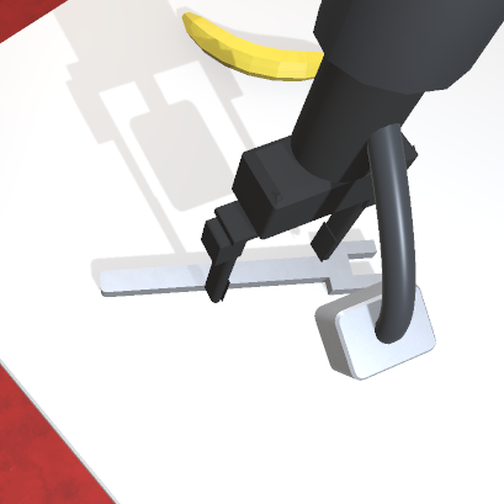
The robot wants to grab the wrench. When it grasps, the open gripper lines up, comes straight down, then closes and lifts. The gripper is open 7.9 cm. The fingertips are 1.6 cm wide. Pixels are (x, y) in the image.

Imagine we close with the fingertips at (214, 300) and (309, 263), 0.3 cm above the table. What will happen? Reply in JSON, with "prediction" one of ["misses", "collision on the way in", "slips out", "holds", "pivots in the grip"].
{"prediction": "collision on the way in"}
